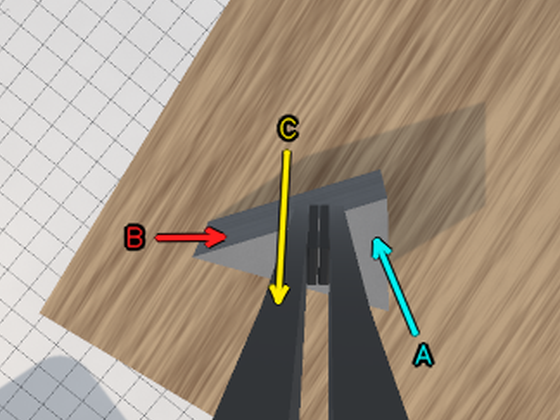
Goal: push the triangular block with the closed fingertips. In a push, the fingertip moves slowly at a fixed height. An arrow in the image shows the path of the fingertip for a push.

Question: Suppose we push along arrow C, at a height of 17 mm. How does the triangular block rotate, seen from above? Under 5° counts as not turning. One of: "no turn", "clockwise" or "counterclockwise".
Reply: counterclockwise

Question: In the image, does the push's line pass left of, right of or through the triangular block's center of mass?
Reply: Left of it

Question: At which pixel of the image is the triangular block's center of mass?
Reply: (323, 236)

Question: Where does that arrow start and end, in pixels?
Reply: From (287, 152) to (278, 301)
